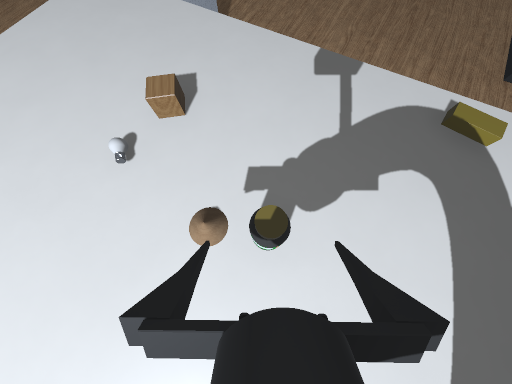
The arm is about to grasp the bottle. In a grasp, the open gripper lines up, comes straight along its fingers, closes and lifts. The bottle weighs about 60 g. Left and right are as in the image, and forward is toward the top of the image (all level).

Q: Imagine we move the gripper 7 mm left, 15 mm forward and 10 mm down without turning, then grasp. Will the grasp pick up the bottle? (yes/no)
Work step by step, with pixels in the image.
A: Open fingertips: (205, 227) and (320, 227)
Their height above the table: 56 mm
Way in: clear.
The fingers overlap it by 22 mm from their tips.
Width at the pads: 39 mm
Once gripped, the pads press on it about 15° from head-on.
Weight: about 60 g
Center of mass: (269, 229)
The pads can hold that.
Answer: yes
